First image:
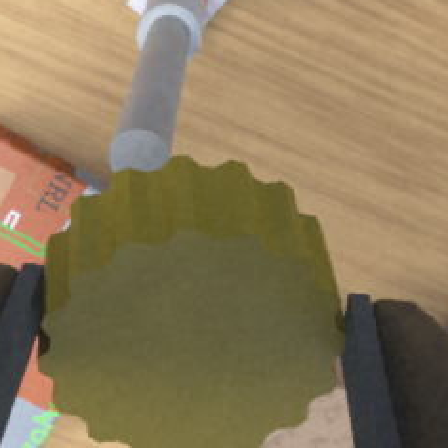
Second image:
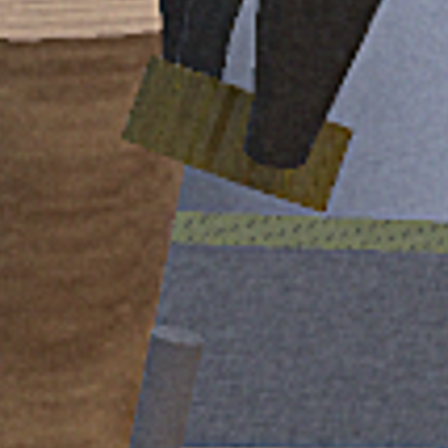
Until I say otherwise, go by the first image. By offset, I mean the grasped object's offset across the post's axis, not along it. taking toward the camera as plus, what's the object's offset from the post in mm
-4.7 mm
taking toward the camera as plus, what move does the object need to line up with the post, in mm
+4.7 mm
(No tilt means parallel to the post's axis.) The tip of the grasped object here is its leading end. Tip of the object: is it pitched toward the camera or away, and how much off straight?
Toward, 12°
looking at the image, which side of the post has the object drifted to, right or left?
right
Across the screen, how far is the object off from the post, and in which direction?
8.4 mm to the right
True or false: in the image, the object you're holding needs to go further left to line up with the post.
True
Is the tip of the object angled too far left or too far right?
Too far left
